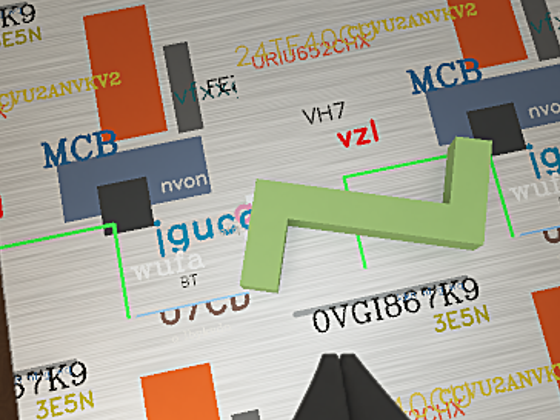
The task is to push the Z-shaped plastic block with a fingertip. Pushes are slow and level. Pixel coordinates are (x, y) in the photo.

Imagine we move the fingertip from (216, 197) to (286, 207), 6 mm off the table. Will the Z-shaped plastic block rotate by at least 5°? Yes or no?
No
